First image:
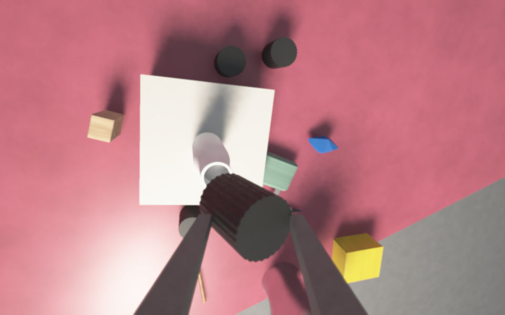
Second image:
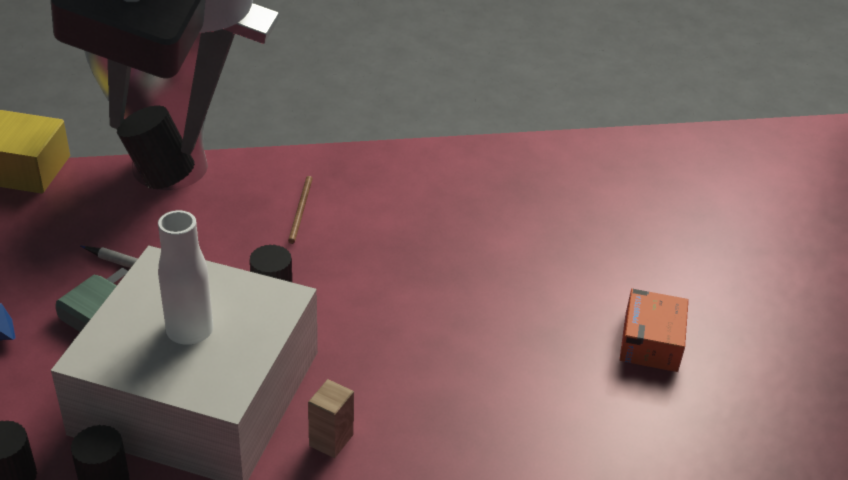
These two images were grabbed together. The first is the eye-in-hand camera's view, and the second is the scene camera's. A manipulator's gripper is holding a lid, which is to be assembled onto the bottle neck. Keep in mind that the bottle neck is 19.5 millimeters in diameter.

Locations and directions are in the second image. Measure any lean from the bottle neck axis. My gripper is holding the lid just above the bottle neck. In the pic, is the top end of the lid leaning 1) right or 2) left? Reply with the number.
2

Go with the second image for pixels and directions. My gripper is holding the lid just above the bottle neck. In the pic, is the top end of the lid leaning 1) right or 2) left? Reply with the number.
2

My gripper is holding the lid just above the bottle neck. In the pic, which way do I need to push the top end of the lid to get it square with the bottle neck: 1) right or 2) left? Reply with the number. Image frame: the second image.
1

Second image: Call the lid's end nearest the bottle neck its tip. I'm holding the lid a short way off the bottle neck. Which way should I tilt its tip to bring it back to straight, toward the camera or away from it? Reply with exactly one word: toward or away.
away

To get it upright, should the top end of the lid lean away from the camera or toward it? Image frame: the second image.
toward
